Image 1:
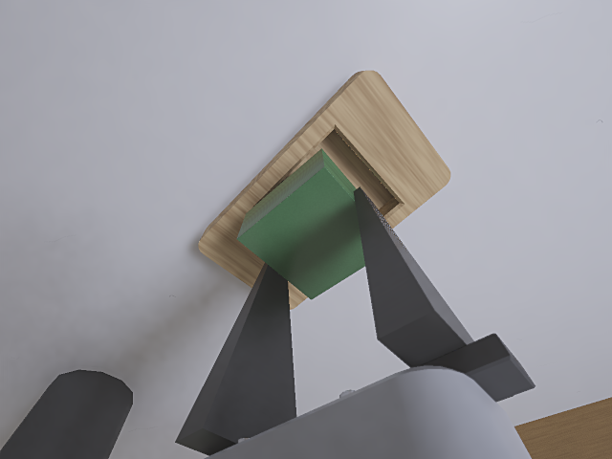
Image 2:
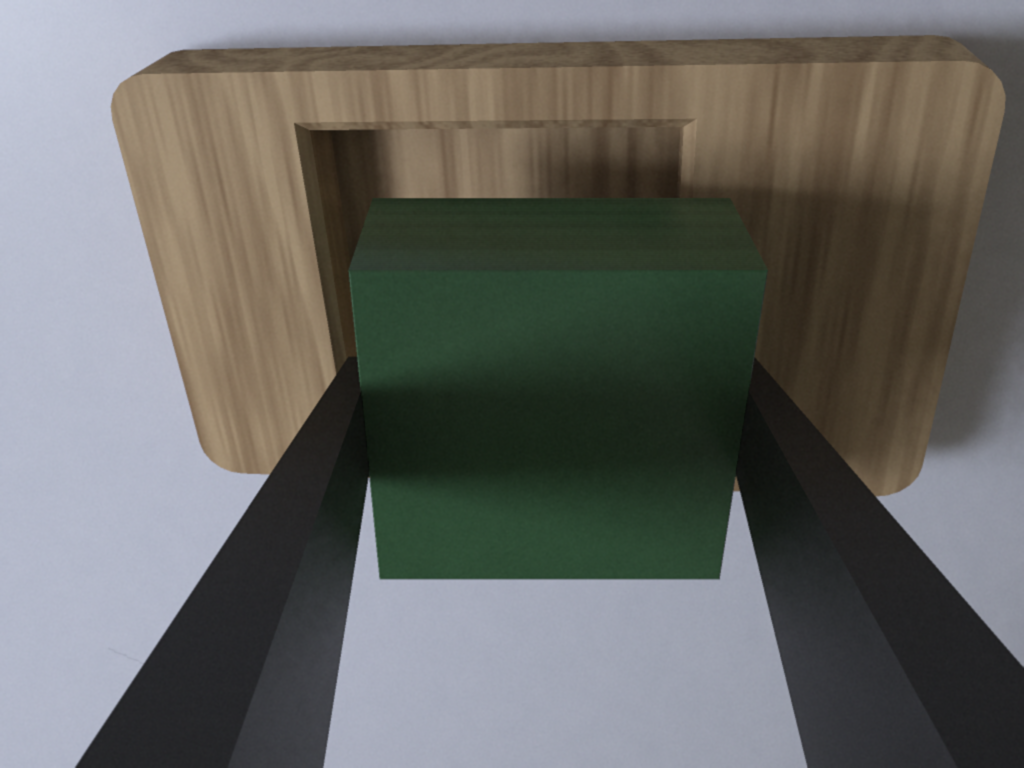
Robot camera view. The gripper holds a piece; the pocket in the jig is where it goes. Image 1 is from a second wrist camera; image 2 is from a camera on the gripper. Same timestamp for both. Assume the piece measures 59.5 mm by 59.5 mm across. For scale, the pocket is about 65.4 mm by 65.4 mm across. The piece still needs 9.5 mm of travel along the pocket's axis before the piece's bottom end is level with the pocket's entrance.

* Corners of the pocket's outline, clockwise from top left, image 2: x=306, y=133, x=684, y=130, x=667, y=446, x=355, y=436
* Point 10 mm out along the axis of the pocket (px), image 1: x=332, y=212
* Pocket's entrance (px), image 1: x=330, y=205

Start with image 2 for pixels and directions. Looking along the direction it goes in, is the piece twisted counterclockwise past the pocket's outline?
No.

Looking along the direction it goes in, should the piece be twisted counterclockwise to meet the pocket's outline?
Yes.
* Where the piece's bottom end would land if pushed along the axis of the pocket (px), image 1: x=313, y=210
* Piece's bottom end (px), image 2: x=547, y=351

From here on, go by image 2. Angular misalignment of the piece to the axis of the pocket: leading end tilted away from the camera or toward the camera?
Away

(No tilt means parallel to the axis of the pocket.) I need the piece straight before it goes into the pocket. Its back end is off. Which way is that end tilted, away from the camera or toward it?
Toward the camera.

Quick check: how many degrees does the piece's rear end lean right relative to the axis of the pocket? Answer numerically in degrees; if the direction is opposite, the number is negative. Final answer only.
6.4
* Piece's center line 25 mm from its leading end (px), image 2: x=552, y=430
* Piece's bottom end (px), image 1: x=315, y=216

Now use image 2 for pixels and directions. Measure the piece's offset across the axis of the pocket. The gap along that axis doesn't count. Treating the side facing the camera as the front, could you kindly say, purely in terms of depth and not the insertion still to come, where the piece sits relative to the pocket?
Behind it
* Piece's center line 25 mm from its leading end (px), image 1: x=316, y=239
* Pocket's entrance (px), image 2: x=500, y=301
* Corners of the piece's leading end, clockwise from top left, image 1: x=246, y=213, x=321, y=148, x=383, y=220, x=310, y=269
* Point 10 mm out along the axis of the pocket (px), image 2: x=493, y=327
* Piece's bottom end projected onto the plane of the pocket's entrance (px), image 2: x=552, y=326

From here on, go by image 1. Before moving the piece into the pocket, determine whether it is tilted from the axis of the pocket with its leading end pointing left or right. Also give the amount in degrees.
Right, 5.8°

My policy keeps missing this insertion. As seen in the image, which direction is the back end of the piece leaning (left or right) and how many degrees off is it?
Left, 5.8 degrees
